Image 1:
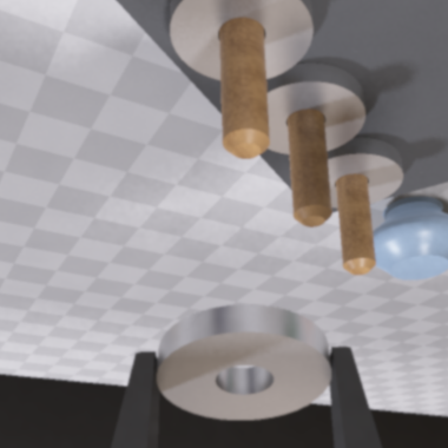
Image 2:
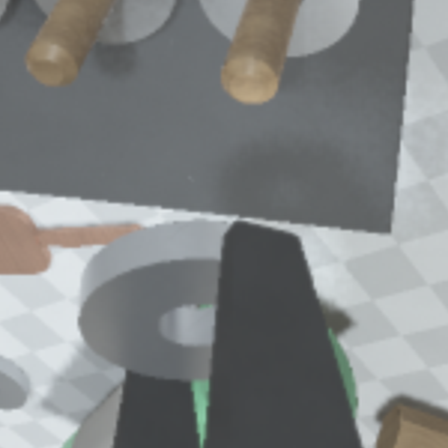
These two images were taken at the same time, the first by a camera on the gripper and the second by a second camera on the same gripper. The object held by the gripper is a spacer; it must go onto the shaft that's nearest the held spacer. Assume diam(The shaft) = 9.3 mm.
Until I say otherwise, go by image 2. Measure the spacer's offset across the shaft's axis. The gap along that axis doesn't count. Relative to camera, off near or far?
Near
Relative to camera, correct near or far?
Far
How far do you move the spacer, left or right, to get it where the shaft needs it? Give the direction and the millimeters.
1.3 mm left
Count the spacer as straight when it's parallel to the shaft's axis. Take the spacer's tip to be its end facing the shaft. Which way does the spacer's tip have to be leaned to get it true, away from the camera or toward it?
Away
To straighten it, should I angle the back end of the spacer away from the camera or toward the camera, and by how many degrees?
Toward the camera, 3 degrees
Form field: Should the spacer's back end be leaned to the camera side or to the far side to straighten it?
The back end should be leaned 3° to the camera side.
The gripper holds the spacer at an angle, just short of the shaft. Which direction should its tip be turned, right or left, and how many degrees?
Right, 15 degrees
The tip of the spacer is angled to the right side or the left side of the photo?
It is angled to the left side.
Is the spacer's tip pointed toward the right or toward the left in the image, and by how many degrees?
Toward the left, 15°
